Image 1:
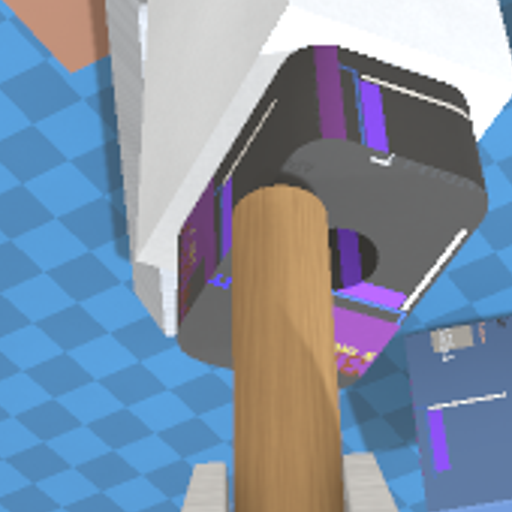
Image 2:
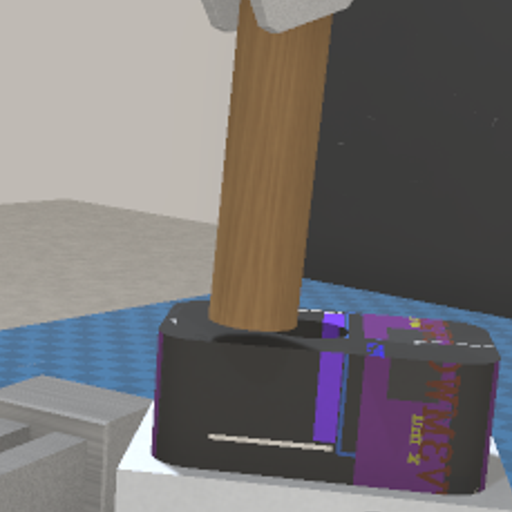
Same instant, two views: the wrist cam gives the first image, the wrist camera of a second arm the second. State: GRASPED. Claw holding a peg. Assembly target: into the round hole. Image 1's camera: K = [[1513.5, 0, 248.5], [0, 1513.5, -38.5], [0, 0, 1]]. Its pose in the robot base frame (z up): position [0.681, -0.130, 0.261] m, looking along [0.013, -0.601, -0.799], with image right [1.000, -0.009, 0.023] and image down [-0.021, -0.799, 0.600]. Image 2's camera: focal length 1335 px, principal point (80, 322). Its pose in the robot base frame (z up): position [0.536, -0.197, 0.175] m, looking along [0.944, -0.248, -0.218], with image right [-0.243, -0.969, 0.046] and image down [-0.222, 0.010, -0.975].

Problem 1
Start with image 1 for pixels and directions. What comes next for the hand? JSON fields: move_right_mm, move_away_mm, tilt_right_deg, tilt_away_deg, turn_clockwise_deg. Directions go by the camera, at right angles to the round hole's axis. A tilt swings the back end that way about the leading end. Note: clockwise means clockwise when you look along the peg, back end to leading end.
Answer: {"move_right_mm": 5.8, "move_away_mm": 10.6, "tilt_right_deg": 1, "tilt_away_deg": -1, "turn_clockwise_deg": 0}
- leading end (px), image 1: (279, 218)
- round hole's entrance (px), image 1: (332, 260)
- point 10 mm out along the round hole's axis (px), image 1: (338, 326)
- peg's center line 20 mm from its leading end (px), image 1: (284, 363)
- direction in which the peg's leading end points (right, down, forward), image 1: [-0.01, -0.62, 0.78]
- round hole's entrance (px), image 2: (306, 328)
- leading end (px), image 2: (252, 320)
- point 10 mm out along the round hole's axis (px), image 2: (312, 253)
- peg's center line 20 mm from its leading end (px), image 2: (269, 158)
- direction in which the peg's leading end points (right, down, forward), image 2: [-0.08, 0.97, 0.22]
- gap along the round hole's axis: 2.6 mm
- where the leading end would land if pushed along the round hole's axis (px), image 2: (250, 341)
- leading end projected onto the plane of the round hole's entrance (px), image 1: (278, 201)
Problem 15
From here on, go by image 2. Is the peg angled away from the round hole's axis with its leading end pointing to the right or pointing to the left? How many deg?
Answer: 1.7° left
